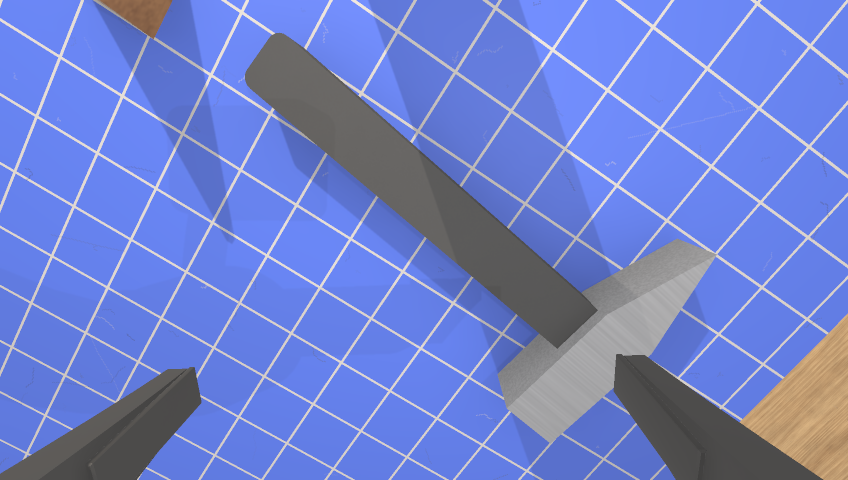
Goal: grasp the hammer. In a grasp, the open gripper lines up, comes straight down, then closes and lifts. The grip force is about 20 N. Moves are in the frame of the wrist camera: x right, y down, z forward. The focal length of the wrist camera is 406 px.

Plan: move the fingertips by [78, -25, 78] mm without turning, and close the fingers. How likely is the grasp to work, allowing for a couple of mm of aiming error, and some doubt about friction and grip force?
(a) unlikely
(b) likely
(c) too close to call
a

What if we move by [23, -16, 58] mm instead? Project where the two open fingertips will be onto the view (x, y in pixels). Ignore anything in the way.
[338, 292] and [603, 282]

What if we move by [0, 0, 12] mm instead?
[222, 369] and [593, 358]

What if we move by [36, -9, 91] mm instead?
[379, 298] and [600, 290]

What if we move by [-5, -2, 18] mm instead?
[216, 356] and [567, 345]

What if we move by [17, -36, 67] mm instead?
[326, 242] and [578, 232]

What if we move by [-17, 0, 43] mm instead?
[218, 341] and [508, 332]
